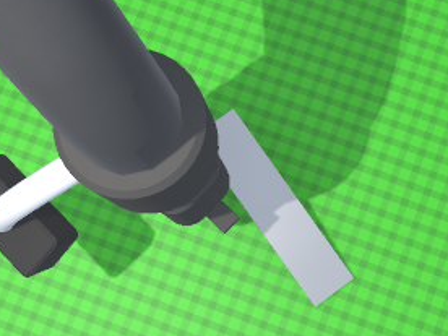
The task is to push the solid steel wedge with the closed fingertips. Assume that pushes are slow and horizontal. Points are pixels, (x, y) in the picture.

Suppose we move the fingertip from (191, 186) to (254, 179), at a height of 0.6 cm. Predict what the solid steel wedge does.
It slides, and turns clockwise by about 15° (seen from above).
